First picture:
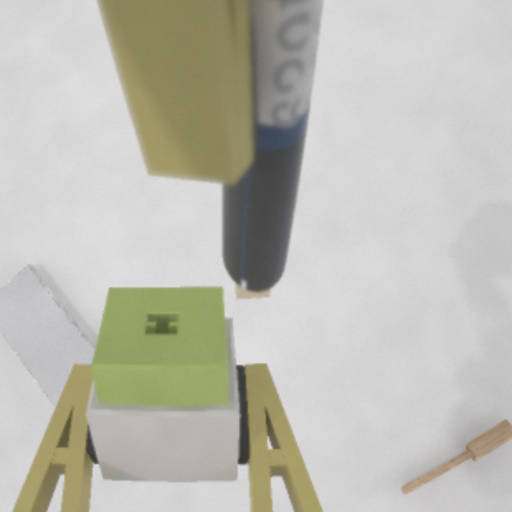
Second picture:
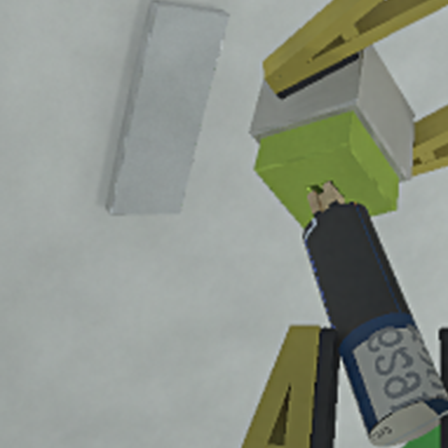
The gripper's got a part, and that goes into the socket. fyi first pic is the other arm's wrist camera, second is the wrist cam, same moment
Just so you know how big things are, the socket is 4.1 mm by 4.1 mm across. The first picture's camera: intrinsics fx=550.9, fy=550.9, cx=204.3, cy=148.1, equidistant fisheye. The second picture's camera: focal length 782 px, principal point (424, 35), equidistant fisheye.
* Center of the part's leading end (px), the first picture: (251, 284)
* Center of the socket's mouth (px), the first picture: (162, 322)
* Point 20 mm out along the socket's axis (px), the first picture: (152, 187)
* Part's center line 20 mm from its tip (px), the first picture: (261, 155)
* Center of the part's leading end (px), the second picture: (324, 195)
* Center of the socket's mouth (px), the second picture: (326, 192)
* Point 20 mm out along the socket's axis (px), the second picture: (310, 300)
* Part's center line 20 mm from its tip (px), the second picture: (364, 304)
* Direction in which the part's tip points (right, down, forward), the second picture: [-0.32, -0.46, 0.83]
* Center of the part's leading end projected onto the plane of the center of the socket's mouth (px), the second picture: (333, 134)
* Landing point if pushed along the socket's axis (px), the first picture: (248, 359)
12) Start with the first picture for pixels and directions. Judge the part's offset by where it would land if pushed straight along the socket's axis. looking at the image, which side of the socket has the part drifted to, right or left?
right
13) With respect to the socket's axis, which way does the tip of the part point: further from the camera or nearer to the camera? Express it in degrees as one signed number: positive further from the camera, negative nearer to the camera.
22
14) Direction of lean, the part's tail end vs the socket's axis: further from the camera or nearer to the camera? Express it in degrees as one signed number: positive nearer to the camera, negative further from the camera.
22
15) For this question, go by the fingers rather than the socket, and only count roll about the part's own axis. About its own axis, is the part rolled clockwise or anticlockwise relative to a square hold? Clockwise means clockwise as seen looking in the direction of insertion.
Anticlockwise
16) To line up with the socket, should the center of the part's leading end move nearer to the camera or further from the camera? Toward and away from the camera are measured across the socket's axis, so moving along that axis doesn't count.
Further
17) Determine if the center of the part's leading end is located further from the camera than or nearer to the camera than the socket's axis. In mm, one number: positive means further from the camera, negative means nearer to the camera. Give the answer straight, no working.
-7
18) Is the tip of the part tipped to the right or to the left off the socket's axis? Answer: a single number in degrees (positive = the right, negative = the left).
1
